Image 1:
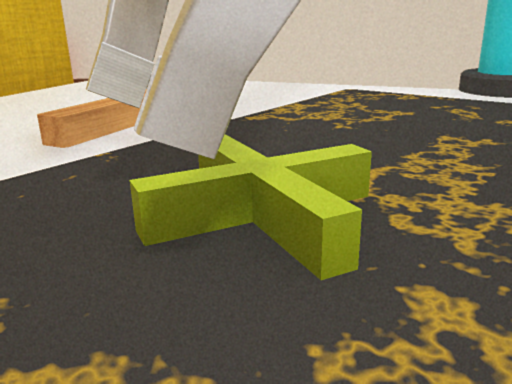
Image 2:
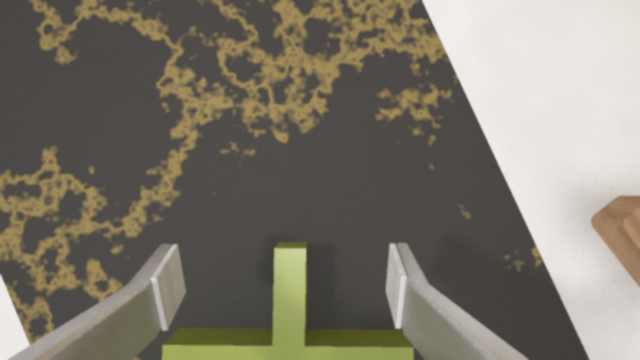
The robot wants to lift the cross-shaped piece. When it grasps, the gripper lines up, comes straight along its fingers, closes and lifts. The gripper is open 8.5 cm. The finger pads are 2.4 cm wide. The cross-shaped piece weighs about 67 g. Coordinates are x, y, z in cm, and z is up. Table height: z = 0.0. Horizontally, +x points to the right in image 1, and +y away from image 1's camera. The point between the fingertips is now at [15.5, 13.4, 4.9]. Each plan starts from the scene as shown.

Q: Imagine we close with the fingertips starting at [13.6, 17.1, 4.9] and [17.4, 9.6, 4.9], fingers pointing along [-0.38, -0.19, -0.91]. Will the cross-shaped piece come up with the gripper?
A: No.

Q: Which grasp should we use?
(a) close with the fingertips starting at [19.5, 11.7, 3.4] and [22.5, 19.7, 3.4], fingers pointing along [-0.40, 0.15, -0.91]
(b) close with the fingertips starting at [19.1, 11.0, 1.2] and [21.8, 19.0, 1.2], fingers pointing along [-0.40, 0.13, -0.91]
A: (b)

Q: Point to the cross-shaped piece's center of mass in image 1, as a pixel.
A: [260, 189]

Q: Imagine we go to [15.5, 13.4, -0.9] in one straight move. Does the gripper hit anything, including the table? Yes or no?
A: Yes

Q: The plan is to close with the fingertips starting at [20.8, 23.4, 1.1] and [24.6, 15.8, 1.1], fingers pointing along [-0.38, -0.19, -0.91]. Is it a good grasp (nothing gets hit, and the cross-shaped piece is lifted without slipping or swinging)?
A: Yes.

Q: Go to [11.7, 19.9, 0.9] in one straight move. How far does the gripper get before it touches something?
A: About 4.7 cm
